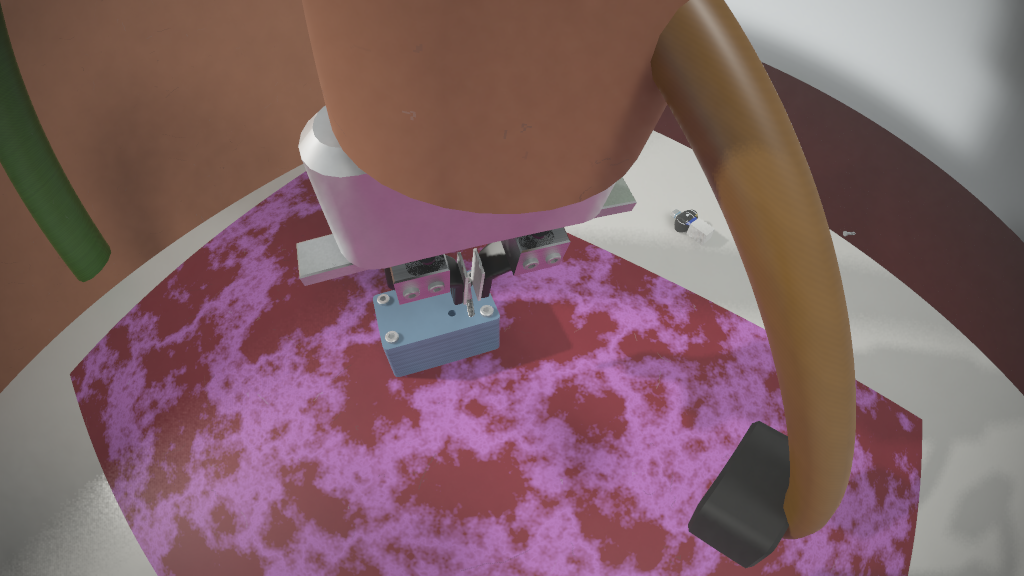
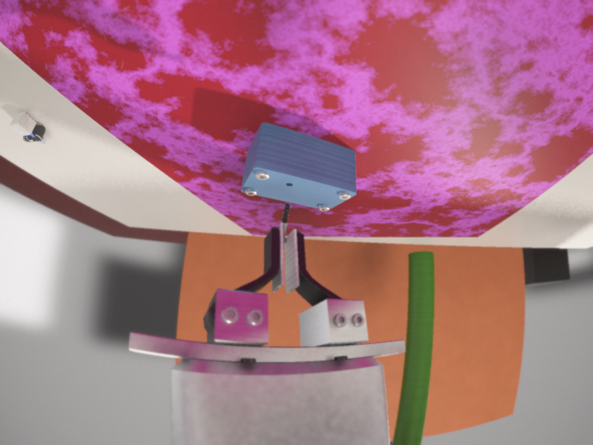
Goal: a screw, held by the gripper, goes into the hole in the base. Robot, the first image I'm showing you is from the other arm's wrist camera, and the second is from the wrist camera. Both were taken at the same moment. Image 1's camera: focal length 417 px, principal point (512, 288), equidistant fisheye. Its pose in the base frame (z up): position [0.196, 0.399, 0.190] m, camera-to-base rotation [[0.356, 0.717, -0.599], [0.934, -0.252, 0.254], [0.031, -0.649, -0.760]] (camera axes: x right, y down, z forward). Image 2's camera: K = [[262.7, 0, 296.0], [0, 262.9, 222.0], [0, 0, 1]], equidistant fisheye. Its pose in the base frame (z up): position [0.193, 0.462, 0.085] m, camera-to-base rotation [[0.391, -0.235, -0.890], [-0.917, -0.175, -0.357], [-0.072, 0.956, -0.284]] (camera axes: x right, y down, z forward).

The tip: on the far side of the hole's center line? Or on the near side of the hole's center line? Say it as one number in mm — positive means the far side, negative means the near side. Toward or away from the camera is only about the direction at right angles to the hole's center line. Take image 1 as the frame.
-15.1
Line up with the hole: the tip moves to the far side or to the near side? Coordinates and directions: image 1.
Far side
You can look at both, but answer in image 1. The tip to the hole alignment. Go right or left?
Left
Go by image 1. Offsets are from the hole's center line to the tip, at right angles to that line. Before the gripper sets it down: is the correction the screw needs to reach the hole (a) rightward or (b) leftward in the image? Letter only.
b
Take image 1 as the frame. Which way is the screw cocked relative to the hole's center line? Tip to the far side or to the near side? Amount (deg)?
Near side, 18 degrees
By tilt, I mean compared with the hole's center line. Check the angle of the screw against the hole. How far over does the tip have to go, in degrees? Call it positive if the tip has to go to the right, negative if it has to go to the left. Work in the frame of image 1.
-4°
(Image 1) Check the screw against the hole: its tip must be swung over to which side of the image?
Left
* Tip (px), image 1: (471, 314)
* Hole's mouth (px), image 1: (452, 313)
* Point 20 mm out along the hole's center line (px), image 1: (448, 286)
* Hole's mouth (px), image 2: (289, 184)
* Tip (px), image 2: (288, 203)
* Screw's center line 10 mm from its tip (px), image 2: (283, 225)
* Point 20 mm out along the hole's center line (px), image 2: (286, 220)
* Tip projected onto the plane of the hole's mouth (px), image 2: (291, 169)
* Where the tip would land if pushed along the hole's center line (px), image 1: (473, 336)
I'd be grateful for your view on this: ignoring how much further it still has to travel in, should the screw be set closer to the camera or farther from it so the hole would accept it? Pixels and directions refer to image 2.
farther
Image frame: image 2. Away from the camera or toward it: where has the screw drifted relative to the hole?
Toward it
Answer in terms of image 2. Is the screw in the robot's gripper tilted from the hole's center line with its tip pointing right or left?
Right
